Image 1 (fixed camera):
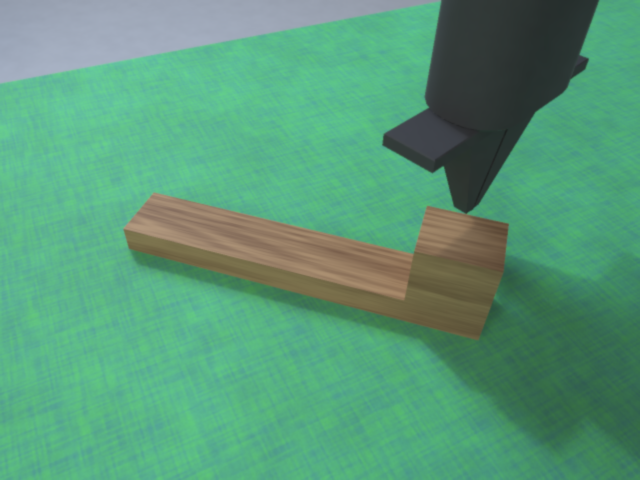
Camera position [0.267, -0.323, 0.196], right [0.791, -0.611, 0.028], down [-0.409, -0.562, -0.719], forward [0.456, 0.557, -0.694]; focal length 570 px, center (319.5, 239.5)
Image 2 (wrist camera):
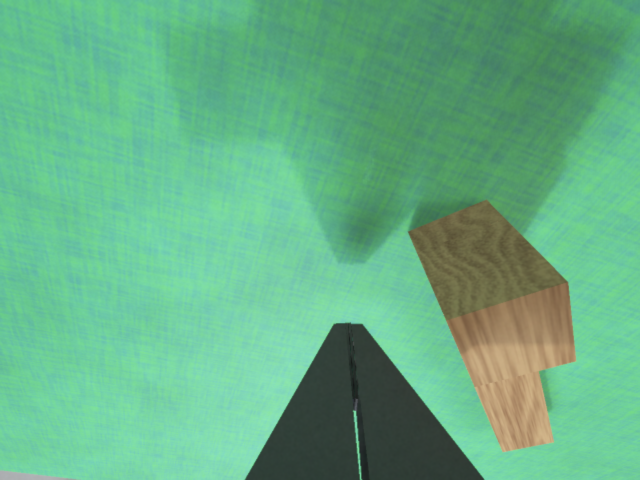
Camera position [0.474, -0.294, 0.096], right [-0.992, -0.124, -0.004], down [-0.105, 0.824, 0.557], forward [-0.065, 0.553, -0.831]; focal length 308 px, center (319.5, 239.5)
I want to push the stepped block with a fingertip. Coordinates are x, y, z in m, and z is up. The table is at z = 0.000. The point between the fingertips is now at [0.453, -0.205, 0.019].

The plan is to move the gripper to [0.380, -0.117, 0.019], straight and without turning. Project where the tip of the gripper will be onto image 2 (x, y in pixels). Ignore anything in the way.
[452, 447]

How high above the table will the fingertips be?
0.019 m

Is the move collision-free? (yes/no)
yes

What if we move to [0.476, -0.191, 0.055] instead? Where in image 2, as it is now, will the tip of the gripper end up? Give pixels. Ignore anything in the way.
[269, 450]
